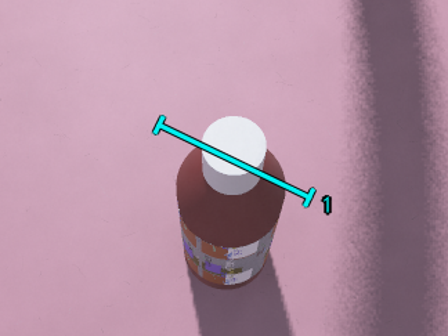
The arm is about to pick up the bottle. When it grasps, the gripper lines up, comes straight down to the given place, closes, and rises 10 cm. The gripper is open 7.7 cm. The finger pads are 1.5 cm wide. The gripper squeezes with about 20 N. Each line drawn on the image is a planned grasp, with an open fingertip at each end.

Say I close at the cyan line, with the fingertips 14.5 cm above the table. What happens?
It's held firmly, and lifts cleanly.
